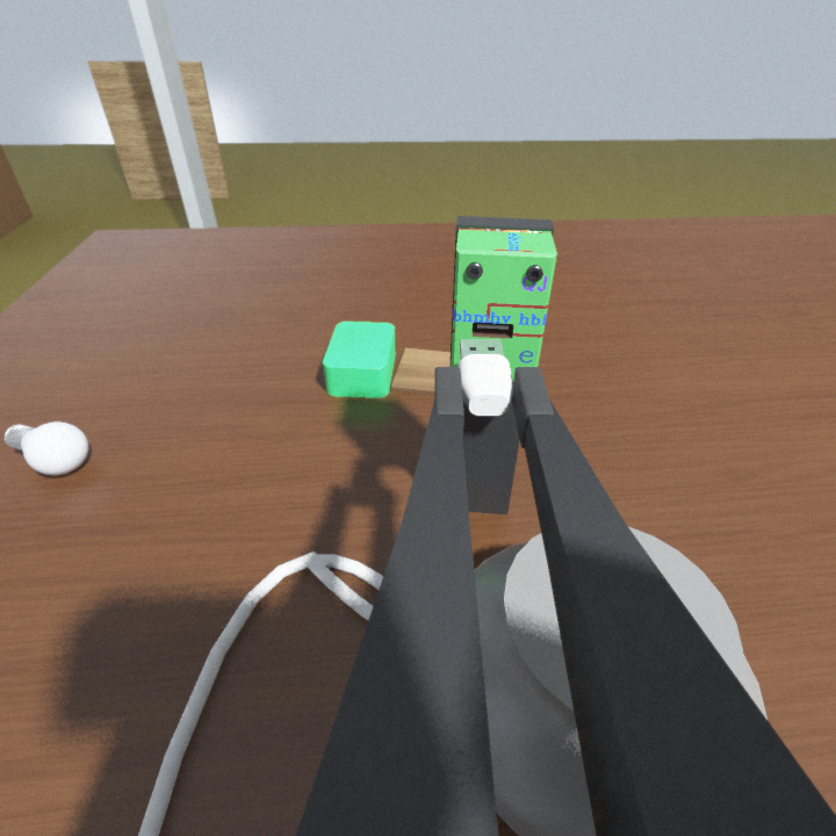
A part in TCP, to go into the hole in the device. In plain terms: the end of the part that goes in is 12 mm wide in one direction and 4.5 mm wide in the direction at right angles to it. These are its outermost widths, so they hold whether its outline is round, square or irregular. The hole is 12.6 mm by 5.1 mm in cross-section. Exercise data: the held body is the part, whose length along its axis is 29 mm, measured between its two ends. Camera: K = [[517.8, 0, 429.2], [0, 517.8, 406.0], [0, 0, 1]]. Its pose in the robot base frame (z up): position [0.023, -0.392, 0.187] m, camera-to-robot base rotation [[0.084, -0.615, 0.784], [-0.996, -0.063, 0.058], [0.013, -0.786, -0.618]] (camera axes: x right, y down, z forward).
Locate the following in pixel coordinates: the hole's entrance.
[492, 330]
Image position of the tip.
[480, 345]
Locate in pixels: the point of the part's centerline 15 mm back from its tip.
[484, 373]
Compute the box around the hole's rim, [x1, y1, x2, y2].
[471, 322, 514, 338]
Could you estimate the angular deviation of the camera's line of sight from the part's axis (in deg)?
32
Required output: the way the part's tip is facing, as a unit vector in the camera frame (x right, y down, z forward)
[0.00, -0.61, 0.79]
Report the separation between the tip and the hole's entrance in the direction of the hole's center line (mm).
7.6
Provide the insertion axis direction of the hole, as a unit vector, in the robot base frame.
[1.00, 0.00, 0.00]
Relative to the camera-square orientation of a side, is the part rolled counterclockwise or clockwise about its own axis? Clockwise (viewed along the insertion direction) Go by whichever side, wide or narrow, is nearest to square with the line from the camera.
Clockwise
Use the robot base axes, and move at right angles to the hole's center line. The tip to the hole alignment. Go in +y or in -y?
-y
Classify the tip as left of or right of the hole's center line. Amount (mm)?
3.8 mm left
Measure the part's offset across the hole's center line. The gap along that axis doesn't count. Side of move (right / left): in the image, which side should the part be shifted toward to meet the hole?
Right
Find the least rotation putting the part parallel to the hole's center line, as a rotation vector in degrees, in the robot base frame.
[0, 0, -5]
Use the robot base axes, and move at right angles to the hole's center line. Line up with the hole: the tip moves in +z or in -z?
+z
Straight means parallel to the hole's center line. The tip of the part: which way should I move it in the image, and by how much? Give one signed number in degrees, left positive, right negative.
-5°
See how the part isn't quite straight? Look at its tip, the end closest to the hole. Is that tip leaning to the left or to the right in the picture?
Left
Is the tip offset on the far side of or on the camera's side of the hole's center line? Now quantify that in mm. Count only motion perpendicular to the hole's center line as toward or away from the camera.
0.6 mm to the far side
